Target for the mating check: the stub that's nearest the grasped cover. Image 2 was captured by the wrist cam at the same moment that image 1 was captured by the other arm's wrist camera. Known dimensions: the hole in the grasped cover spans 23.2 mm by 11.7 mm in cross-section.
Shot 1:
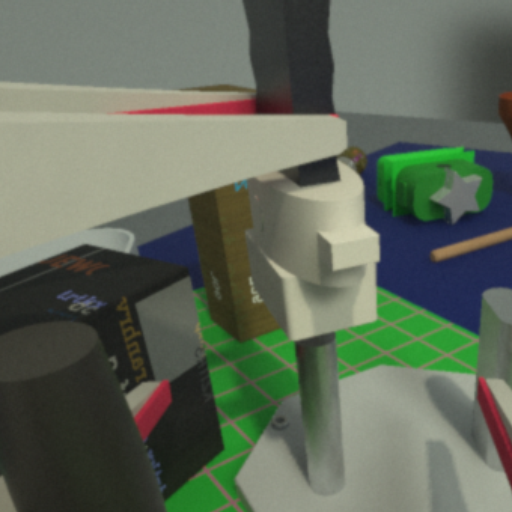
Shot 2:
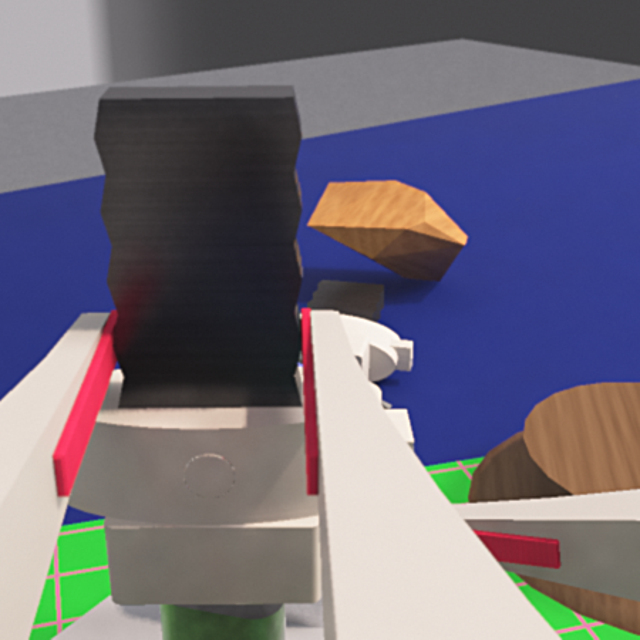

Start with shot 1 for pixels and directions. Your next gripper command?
Twist the grasped cover 15 degrees clockwise, as seen from its top. Then slide it straight on.
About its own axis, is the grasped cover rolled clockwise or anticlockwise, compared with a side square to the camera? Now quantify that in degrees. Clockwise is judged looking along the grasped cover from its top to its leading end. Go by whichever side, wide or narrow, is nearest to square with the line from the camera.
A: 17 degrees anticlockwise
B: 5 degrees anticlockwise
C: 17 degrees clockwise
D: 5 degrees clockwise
A
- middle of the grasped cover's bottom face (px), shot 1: (311,302)
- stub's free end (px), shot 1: (312,325)
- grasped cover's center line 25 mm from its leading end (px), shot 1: (301,197)
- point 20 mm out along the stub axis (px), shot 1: (305,247)
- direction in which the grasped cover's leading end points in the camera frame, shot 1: [0.03, 0.85, 0.53]
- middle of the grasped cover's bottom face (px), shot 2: (219,560)
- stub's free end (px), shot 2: (221,591)
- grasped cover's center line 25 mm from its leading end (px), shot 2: (213,428)
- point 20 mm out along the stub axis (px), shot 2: (216,490)
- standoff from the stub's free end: 6.2 mm
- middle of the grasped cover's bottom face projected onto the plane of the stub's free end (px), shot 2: (221,591)
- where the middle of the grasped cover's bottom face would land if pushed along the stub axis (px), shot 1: (313,325)
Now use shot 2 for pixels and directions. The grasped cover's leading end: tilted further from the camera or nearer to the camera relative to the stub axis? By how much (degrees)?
0 degrees
